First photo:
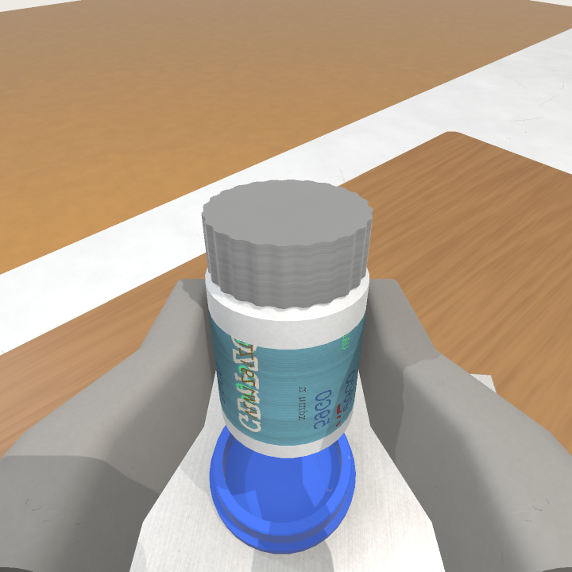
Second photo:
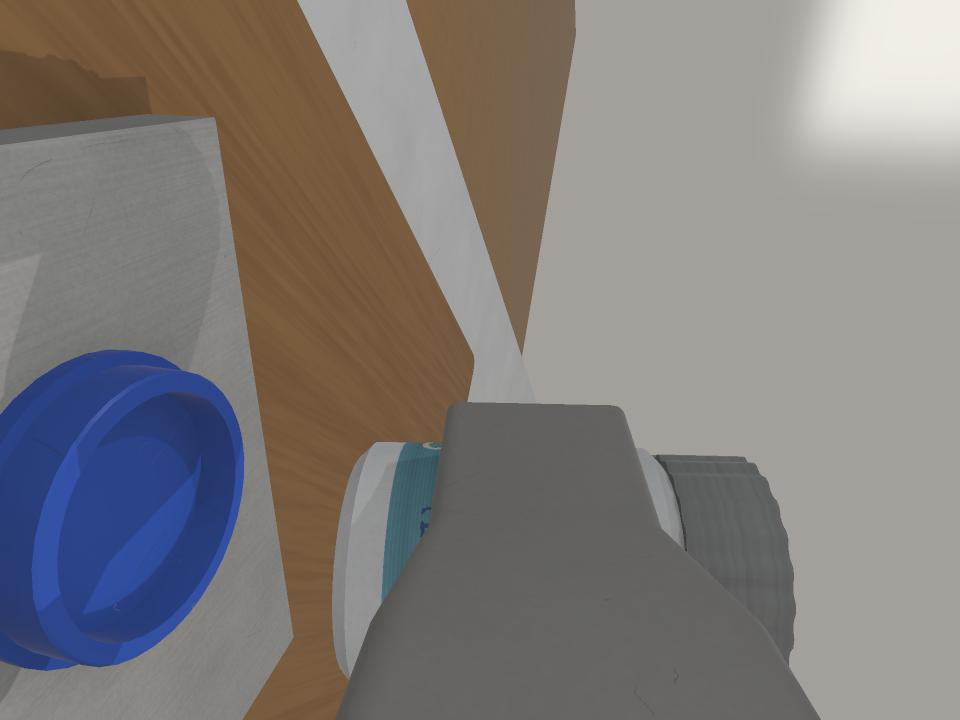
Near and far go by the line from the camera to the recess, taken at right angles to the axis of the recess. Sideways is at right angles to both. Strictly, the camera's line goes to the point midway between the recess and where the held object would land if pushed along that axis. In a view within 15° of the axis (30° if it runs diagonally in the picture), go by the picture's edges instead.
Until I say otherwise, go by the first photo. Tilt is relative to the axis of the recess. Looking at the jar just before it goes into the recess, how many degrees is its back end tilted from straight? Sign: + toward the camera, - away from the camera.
-12°
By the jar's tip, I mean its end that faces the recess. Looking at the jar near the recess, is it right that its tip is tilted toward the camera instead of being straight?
Yes
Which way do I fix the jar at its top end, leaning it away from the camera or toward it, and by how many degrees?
Toward the camera, 12°
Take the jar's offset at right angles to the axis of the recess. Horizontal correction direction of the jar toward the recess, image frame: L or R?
L
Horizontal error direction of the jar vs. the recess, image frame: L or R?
R
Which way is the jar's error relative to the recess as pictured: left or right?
Right
